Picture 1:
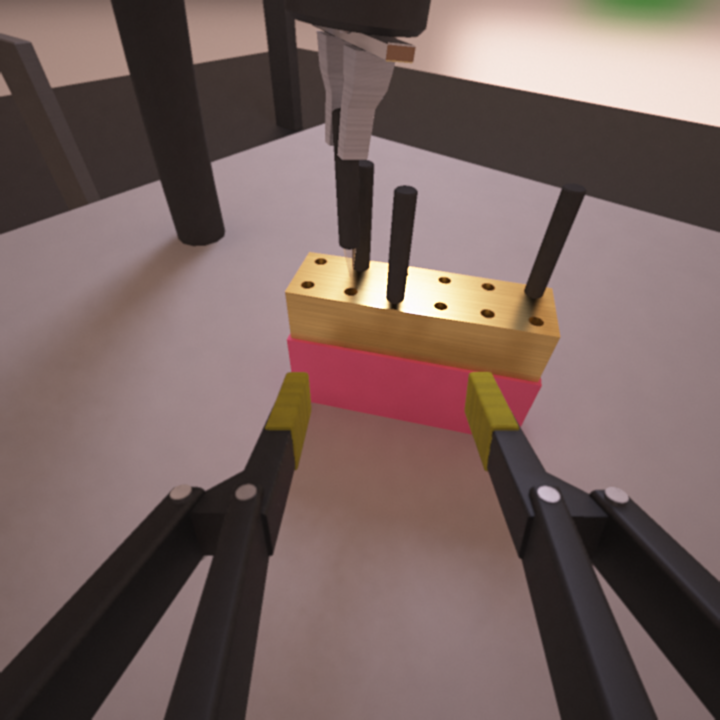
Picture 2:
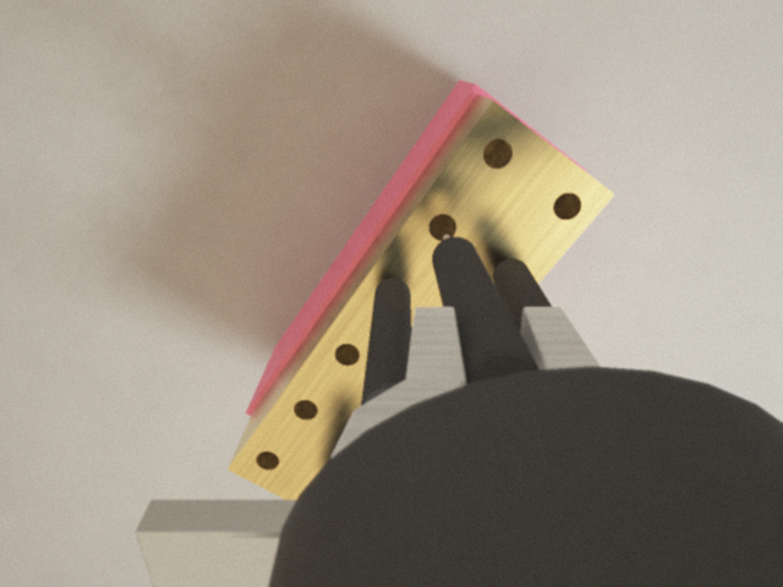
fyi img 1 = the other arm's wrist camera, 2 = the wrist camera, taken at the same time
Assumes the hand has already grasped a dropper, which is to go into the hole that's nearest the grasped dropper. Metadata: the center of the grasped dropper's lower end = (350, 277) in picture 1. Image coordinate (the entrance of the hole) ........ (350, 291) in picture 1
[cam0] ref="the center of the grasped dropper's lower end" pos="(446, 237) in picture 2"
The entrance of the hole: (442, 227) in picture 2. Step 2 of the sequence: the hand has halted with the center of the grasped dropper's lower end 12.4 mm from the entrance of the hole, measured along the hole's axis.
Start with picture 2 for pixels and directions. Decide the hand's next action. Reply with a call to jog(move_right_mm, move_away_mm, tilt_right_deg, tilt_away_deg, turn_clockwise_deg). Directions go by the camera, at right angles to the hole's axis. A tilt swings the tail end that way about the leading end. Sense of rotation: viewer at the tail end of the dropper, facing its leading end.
jog(-0.5, -0.1, -2, 1, 0)
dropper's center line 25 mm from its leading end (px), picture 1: (349, 245)
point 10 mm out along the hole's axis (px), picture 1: (350, 280)
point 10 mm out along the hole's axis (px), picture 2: (444, 235)
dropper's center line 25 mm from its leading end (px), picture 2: (454, 257)
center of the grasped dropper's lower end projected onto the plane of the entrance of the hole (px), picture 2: (443, 227)
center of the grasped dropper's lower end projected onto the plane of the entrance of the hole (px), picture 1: (350, 291)

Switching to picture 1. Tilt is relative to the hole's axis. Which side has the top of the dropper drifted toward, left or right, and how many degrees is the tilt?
Left, 2°
